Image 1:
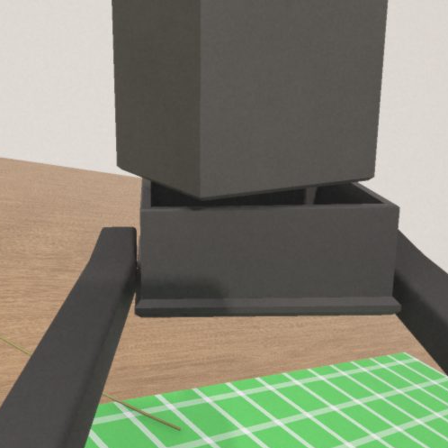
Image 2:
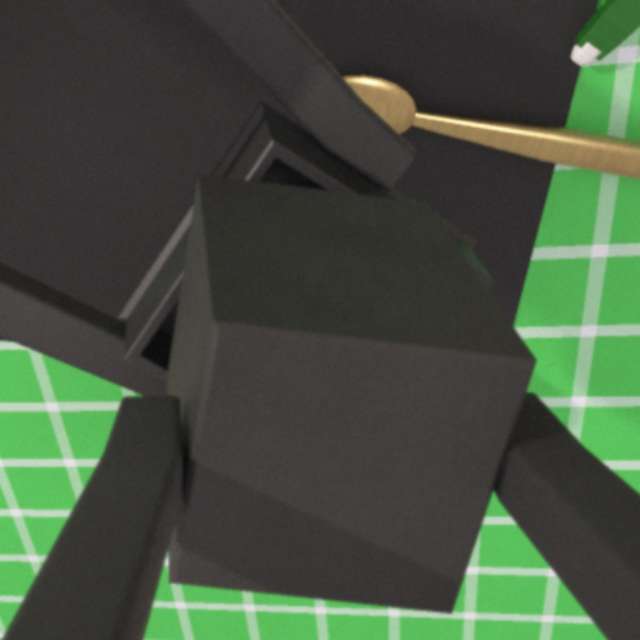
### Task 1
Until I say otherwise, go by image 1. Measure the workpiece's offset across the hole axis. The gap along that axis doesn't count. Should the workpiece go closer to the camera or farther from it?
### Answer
Farther

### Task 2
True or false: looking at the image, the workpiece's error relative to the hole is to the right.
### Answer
False

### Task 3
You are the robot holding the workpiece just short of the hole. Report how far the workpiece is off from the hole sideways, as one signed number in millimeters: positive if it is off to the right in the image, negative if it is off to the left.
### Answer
-3.3 mm
